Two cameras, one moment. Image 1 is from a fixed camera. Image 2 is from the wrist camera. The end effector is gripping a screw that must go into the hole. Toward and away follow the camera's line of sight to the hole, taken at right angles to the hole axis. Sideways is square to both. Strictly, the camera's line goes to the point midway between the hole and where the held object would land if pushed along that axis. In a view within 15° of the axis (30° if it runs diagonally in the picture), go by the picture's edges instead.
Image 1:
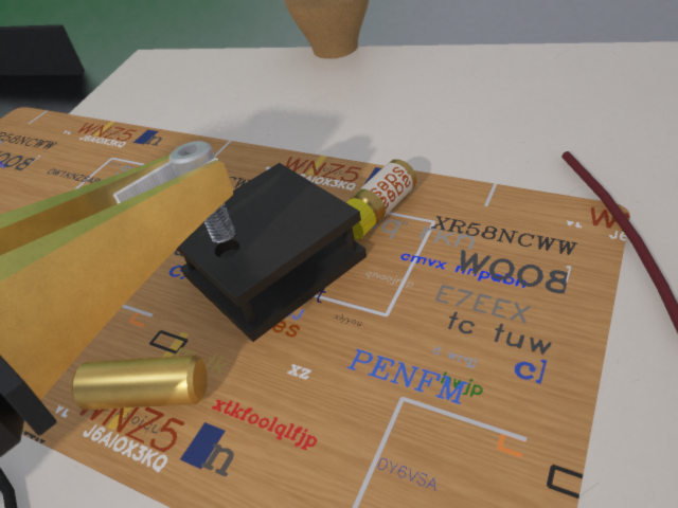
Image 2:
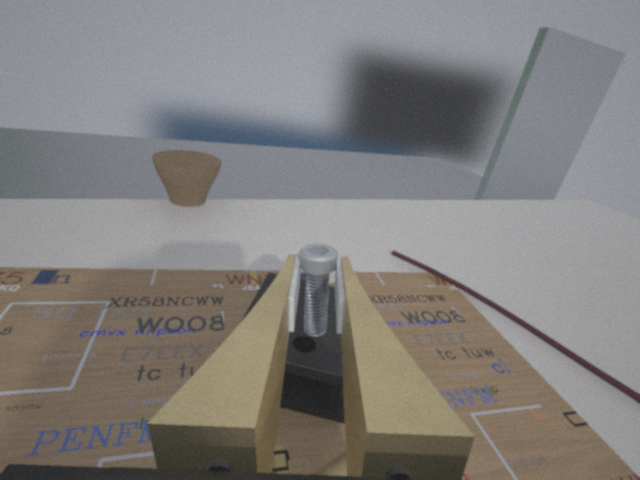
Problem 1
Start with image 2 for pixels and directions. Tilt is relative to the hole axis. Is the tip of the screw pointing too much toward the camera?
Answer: Yes
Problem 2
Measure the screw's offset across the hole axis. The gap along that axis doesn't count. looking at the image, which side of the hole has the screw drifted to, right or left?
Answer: right
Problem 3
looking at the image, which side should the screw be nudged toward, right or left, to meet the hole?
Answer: left
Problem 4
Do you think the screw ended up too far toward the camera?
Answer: Yes
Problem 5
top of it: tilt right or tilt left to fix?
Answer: right
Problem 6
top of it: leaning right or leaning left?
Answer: left
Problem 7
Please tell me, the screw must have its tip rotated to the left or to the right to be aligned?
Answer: To the left.
